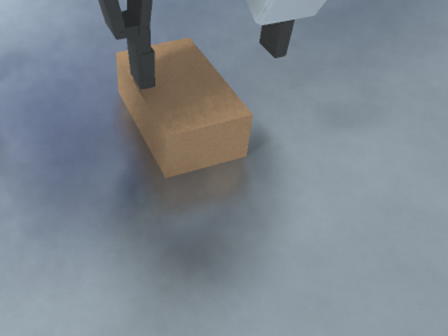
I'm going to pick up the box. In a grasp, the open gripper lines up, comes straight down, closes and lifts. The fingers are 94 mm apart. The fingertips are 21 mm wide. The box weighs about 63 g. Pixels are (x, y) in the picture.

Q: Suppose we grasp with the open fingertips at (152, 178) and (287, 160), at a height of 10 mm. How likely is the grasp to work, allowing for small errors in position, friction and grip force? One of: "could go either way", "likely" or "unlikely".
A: unlikely
